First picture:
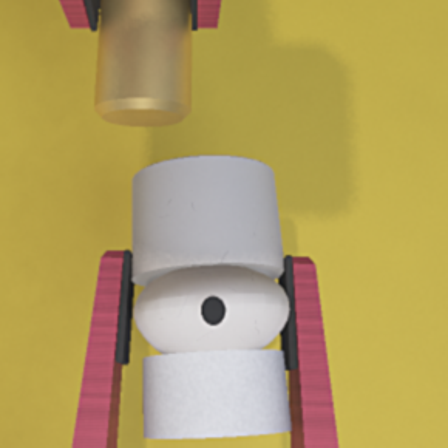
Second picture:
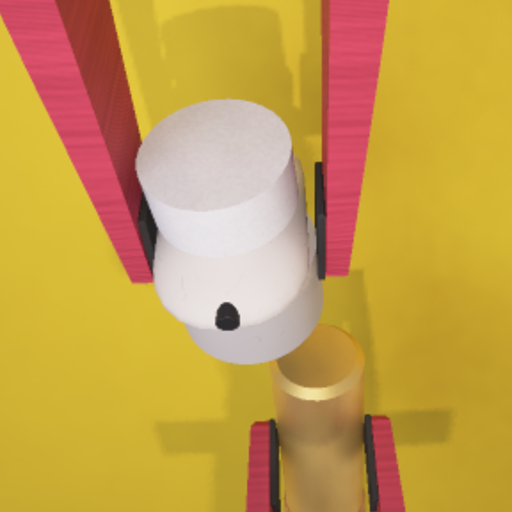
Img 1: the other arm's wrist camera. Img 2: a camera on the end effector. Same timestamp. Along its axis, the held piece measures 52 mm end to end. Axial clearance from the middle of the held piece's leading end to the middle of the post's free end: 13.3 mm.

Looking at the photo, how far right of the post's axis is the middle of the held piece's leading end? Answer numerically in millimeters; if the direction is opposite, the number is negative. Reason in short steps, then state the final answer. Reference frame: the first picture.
Leading end at (202, 178), post at (142, 118)
Gap along the axis ≈ 13.3 mm
Pushed straight on, it lands at (202, 124)
Its miss has a component of 60.0 px right
Scale that way ≈ 3.98 px/mm
Offset = 60.0 / 3.98 = 15.1 mm
Answer: 15.1
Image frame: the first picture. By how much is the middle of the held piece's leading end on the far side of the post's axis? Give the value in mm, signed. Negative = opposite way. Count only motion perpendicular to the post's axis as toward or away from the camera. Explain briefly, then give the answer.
The first picture: leading end at (202, 178), post at (142, 118)
The second picture: leading end at (253, 301), post at (316, 355)
Let g be the gap along the axis, d the offset away from the first picture's camera, and s the offset to the right in the first picture
s ≈ 15.1 mm
In the first picture it looks 14.2 mm out along the axis: 0.98 g + 0.22 d - 0.01 s = 14.2
In the second picture it looks 13.9 mm out along the axis: 0.62 g + 0.78 d + 0.03 s = 13.9
Solving: g = 13.1 mm, d = 6.8 mm
Answer: 6.8
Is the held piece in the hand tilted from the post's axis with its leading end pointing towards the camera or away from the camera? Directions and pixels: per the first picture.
Away
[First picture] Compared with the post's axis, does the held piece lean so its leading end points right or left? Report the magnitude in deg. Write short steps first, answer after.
Leading end at (202, 178)
50 mm back along its center line: (216, 419)
If it were straight, that would be at (204, 415)
The difference has a component of 10.3 px right
At about 4.74 px/mm, that's 10.3 / 4.74 = 2.2 mm
Its tail end leans asin(2.2 / 50) = 3° that way, so its leading end points left
Answer: 3 degrees left
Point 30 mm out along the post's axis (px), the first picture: (138, 249)
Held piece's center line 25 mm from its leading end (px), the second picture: (236, 239)
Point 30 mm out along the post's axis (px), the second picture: (311, 270)
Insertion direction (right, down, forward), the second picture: [0.06, 0.75, 0.66]
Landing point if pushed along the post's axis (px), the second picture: (258, 336)
